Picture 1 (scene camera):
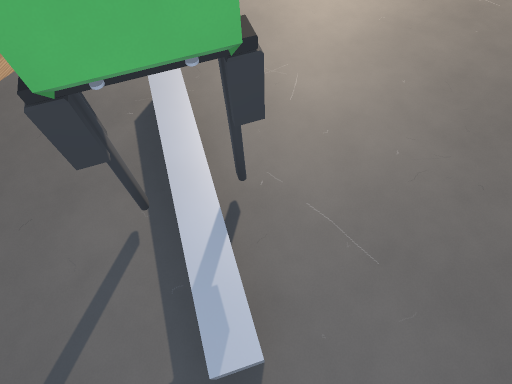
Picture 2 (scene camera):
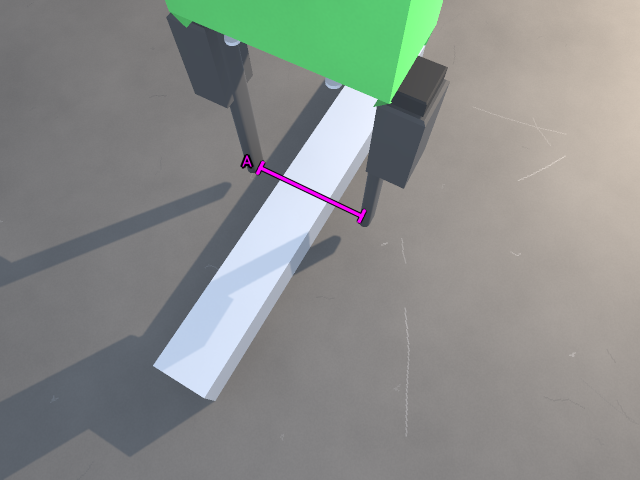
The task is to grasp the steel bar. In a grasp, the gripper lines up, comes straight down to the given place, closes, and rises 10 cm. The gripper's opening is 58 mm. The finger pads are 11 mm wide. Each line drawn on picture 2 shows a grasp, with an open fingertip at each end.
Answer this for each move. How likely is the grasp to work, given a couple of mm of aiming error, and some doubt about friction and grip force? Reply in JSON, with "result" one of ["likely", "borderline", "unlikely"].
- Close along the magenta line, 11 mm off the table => {"result": "likely"}
